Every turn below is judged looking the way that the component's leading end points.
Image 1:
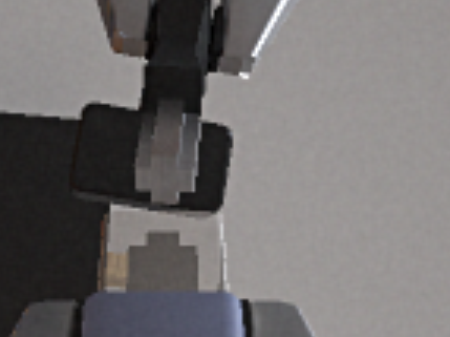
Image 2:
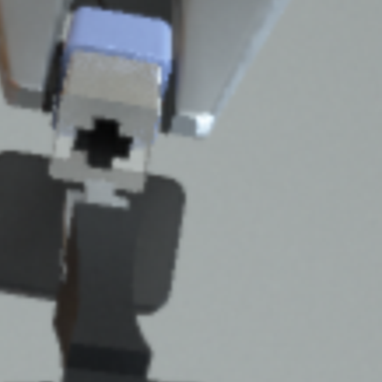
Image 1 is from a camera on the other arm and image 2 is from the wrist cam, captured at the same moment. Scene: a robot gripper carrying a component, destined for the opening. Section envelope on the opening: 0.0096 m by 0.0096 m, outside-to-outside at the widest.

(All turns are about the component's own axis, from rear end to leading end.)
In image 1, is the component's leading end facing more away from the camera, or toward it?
toward
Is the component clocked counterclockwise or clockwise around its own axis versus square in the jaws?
clockwise
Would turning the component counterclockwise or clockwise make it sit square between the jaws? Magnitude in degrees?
10 degrees counterclockwise
